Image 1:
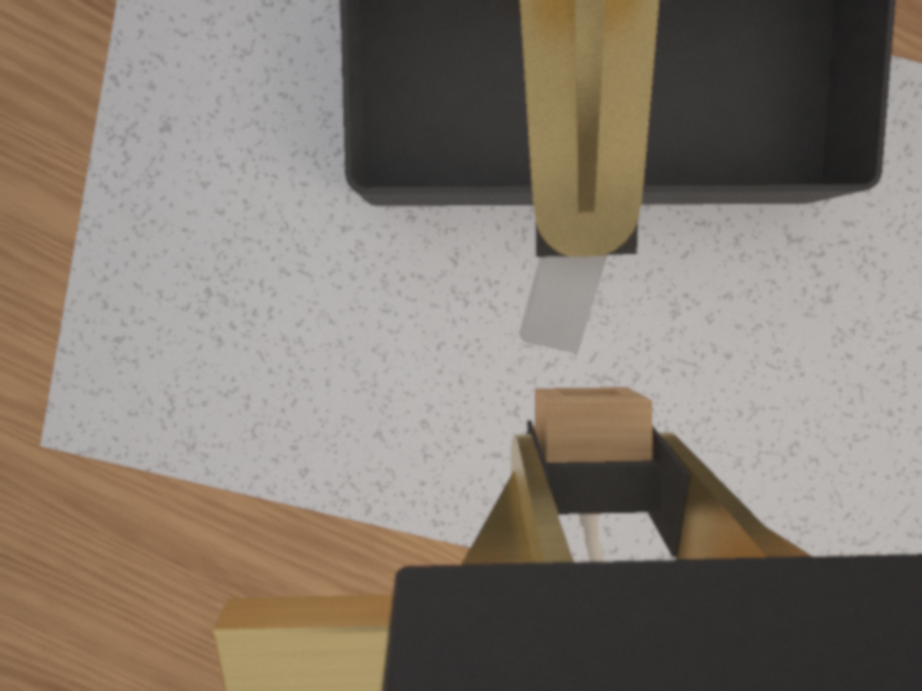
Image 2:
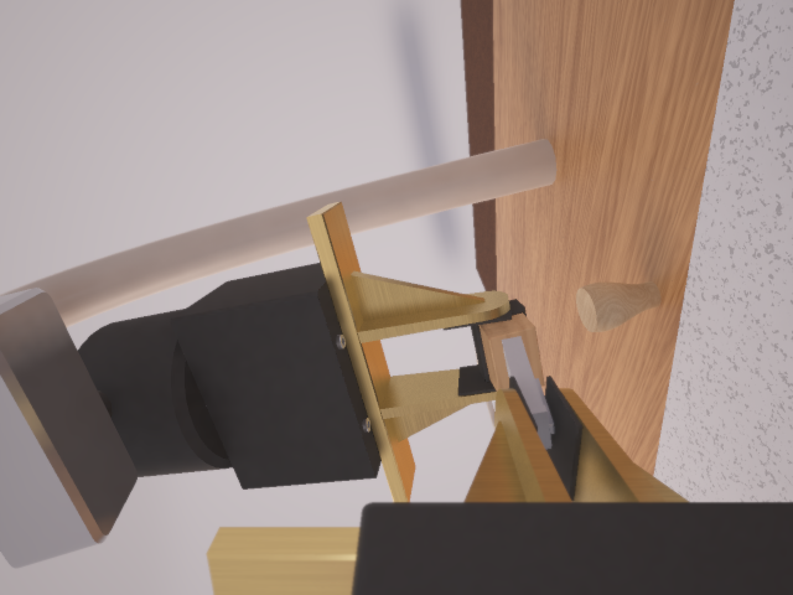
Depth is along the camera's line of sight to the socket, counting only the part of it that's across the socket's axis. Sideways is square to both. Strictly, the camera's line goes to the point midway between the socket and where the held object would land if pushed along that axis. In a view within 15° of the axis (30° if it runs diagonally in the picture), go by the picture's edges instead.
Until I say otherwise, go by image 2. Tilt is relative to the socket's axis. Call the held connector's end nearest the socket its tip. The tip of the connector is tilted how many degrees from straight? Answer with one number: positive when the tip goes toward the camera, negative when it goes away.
+10°

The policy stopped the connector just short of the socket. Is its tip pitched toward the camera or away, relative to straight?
Its tip is pitched toward the camera.

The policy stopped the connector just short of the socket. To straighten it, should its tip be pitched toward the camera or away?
Its tip should be pitched away from the camera.

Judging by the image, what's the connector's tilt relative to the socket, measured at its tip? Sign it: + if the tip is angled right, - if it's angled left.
13°

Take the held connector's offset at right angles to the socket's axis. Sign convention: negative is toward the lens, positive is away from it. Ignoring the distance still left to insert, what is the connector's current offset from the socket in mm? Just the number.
-10.5

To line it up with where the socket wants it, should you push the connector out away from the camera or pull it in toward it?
Push out

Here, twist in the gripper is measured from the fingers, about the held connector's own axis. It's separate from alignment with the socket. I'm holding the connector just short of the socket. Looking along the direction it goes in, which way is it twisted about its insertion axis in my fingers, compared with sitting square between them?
Counterclockwise

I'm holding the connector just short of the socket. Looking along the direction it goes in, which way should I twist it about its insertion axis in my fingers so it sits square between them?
Clockwise

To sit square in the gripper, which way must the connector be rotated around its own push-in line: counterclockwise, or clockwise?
It must be rotated clockwise, by 14 degrees.
